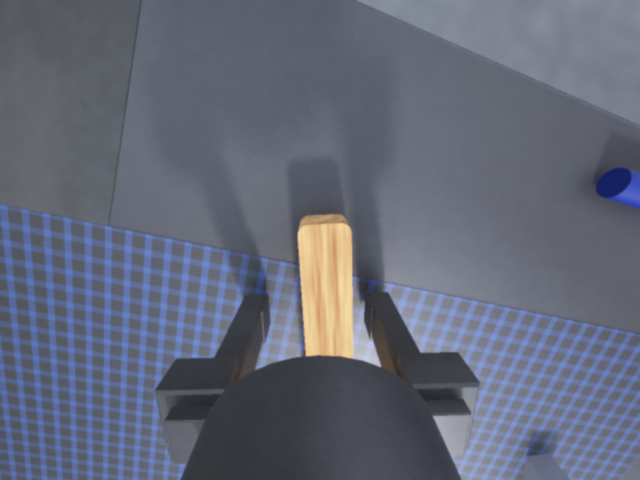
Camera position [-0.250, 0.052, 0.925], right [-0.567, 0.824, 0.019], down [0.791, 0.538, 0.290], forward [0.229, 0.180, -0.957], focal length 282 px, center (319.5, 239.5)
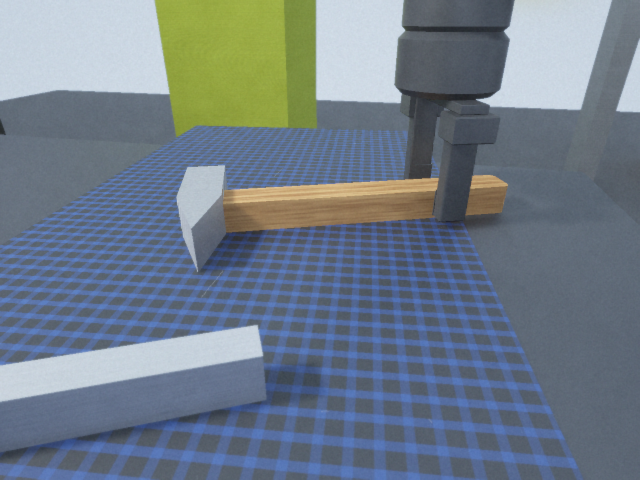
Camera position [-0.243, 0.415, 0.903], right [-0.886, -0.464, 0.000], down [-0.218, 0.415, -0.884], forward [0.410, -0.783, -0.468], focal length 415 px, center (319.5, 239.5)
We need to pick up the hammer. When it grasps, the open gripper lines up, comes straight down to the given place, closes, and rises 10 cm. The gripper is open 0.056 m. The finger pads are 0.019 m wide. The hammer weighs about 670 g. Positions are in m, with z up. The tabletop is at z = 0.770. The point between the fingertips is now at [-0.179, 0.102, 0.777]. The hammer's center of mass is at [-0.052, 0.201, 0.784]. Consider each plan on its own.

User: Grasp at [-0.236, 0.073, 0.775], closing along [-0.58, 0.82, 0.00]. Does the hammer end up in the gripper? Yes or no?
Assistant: No

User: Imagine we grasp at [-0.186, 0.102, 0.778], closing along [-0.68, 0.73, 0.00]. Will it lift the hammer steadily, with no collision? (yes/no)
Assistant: no
